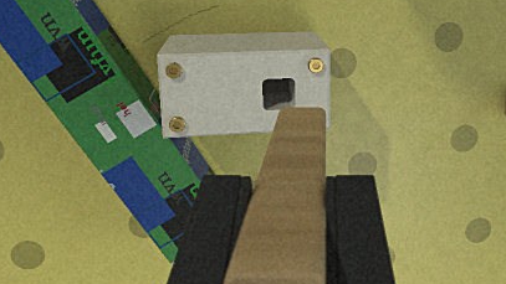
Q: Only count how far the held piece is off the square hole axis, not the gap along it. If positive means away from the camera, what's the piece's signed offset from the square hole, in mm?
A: -10 mm
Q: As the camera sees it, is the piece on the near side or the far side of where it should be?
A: the near side
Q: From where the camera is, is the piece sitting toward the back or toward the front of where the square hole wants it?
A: front
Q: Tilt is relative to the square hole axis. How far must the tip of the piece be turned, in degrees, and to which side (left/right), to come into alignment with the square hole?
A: 8 degrees, left
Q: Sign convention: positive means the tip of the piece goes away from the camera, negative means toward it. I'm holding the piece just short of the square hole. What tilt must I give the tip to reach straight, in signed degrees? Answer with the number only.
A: -5
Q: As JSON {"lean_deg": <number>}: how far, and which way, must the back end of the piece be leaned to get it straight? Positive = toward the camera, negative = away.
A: {"lean_deg": -5}
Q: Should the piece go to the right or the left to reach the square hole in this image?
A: The left
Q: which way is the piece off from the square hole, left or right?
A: right
